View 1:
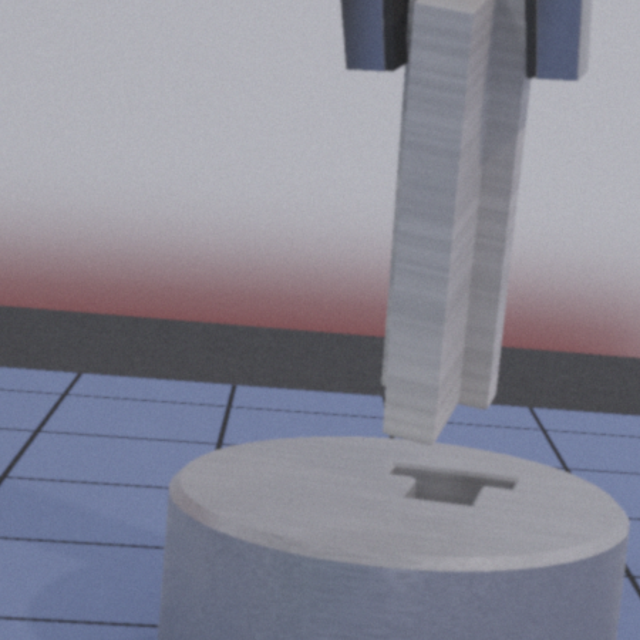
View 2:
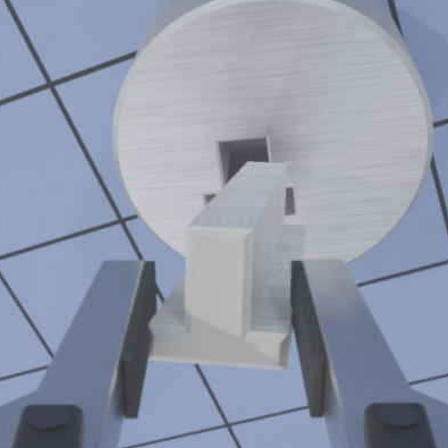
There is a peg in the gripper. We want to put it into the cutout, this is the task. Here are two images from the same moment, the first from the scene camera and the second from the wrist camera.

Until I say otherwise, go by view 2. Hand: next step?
Swing the peg's back end 5 deg to the right and 20 deg further from the camera, pivoting on its tip. Turn it 7 deg anticlockwise, as seen from its back end. Move the peg 5 mm to the left and 1 mm further from the camera. Then push it straight in.
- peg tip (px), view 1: (425, 414)
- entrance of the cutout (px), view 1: (446, 485)
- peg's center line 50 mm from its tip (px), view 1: (445, 187)
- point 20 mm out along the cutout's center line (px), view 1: (456, 387)
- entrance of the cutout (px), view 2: (247, 181)
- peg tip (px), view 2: (266, 203)
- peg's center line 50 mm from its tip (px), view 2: (245, 244)
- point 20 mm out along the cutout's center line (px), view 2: (245, 218)
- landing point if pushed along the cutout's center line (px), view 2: (266, 178)
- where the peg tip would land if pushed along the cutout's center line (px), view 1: (419, 482)
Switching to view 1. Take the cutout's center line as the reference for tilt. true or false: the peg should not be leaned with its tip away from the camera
true
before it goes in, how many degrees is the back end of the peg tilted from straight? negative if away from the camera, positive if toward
+21°
